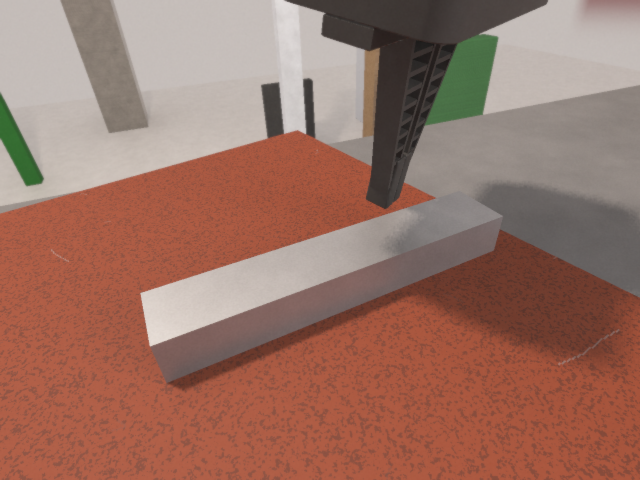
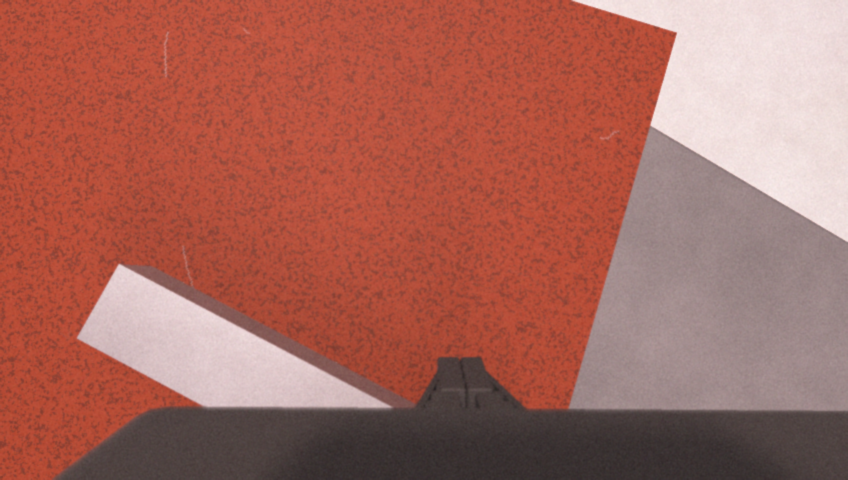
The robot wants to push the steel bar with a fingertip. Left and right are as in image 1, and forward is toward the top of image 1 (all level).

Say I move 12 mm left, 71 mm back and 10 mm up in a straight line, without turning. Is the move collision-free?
No
